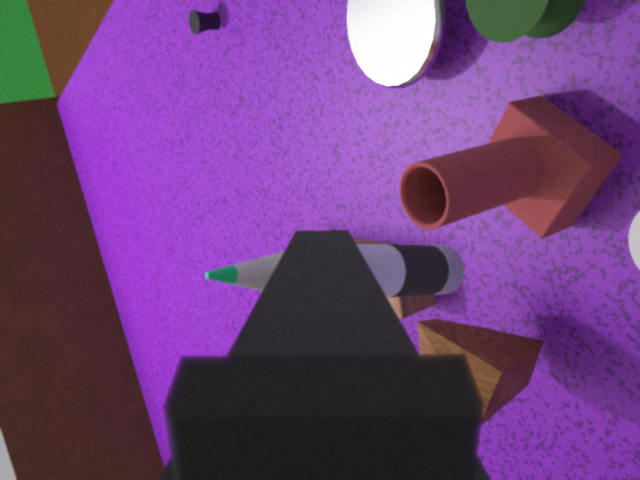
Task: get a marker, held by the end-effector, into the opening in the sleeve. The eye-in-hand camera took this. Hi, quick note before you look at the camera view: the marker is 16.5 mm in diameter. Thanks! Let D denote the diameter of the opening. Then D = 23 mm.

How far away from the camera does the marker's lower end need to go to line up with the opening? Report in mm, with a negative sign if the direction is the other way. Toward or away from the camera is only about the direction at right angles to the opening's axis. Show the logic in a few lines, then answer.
Leading end at x=446, y=269, opening at x=422, y=196
Gap along the axis ≈ 19.6 mm
Pushed straight in, it lands at x=483, y=254
Its miss has a component of 36.9 px toward the camera
Scale that way ≈ 1.92 px/mm
Offset = 36.9 / 1.92 = 19.2 mm
Final answer: 19.2
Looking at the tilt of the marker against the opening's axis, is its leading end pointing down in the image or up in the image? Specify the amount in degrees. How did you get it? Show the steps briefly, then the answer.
Leading end at x=446, y=269
50 mm back along its center line: x=338, y=272
If it were straight, that would be at x=330, y=316
The difference has a component of 40.6 px up in the image
At about 3.42 px/mm, that's 40.6 / 3.42 = 11.9 mm
Its tail end leans asin(11.9 / 50) = 14° that way, so its leading end points down in the image
Final answer: Down, 14°
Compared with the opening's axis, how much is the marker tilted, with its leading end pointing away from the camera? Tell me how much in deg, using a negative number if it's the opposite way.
10
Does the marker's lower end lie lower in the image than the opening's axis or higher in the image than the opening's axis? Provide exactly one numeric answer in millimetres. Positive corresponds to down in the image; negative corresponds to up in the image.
28.2
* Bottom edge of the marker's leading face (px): x=450, y=290
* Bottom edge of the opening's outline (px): x=432, y=223
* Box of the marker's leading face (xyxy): [429, 248, 463, 290]
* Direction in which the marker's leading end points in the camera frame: [0.76, 0.02, 0.65]
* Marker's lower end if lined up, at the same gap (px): x=385, y=207
